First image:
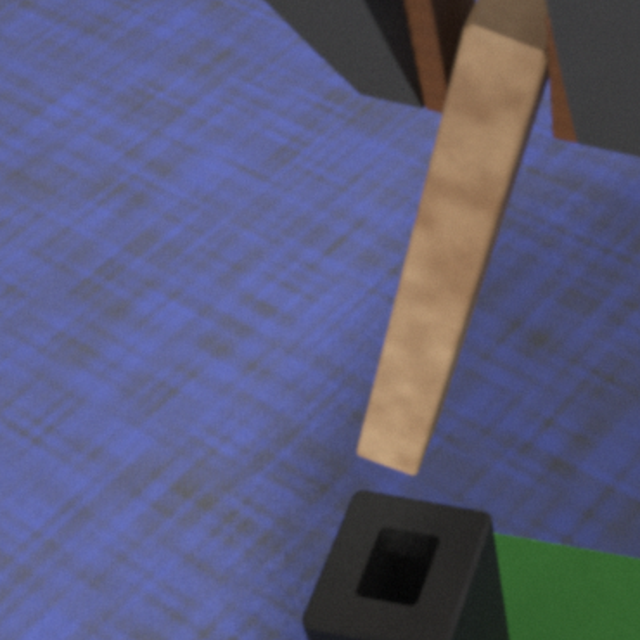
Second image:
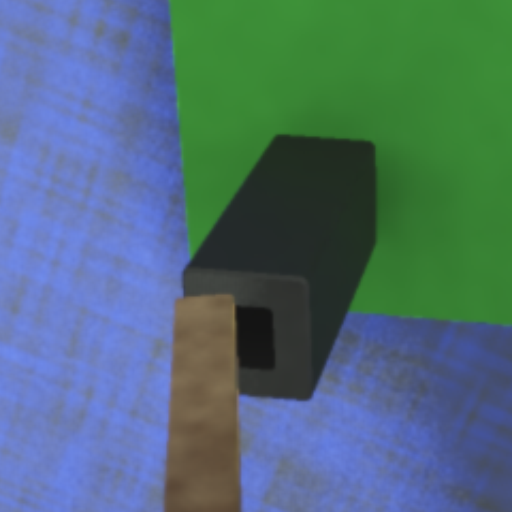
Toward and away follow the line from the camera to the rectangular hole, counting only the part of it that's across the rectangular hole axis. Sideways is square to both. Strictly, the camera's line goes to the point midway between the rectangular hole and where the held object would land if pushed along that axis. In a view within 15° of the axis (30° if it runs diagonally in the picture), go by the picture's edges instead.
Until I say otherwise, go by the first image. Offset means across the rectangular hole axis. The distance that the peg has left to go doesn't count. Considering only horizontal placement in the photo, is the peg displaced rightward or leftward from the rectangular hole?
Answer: It's displaced rightward.
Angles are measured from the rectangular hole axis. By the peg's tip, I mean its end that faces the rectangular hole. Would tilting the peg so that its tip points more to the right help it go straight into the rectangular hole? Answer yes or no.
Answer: yes
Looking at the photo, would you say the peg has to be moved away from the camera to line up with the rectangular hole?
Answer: No
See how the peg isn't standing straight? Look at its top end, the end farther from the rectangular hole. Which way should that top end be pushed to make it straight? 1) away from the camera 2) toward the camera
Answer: 1
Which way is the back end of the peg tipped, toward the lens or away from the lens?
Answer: Toward the lens
